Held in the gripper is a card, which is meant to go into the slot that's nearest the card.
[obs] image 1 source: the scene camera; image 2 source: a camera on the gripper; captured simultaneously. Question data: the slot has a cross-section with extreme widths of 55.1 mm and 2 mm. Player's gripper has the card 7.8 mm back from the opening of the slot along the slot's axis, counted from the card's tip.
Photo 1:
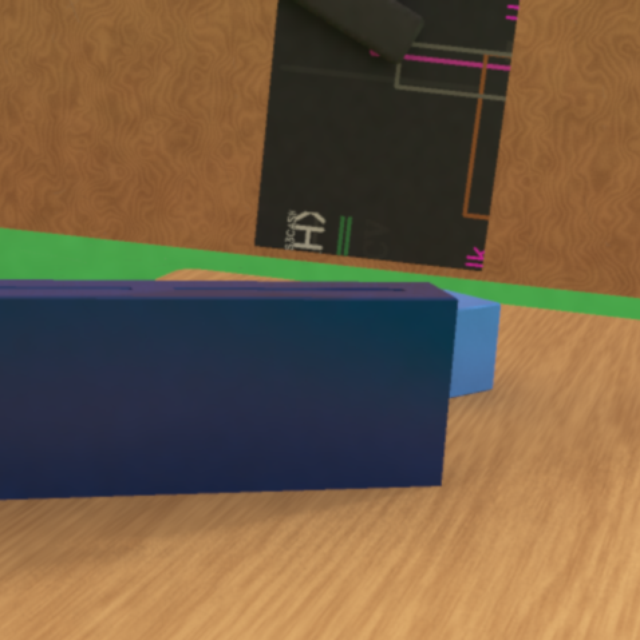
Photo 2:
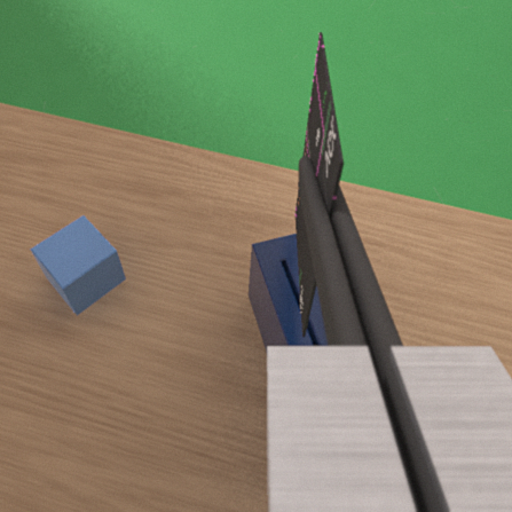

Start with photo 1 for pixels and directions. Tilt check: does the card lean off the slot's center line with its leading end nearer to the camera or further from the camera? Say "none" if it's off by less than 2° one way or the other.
none
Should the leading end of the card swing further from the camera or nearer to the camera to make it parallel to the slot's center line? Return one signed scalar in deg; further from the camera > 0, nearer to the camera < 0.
1.0
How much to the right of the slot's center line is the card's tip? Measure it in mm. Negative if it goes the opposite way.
17.5
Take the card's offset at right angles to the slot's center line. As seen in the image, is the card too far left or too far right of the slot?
Too far right
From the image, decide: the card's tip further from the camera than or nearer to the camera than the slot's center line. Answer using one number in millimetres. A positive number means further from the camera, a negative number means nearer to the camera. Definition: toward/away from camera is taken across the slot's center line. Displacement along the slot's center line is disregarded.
2.9
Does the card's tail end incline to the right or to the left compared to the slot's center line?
right
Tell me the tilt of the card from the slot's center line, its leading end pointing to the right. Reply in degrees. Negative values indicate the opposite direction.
-2.7
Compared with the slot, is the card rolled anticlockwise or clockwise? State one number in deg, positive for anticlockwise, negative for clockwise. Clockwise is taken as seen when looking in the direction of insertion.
-17.8
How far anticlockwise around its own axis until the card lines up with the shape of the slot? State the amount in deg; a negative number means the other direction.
17.8
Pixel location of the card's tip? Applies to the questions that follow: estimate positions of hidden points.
(367, 258)
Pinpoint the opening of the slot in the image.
(291, 289)
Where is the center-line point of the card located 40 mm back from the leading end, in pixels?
(388, 85)
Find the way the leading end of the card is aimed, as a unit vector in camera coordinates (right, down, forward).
[-0.11, 0.95, 0.29]
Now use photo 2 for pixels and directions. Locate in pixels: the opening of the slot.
(307, 322)
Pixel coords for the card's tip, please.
(299, 269)
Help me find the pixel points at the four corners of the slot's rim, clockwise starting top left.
(281, 261), (285, 259), (339, 395), (334, 396)
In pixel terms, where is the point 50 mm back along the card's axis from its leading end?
(314, 182)
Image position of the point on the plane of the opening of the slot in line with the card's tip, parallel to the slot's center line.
(297, 279)
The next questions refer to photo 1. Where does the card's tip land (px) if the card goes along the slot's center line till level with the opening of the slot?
(365, 291)
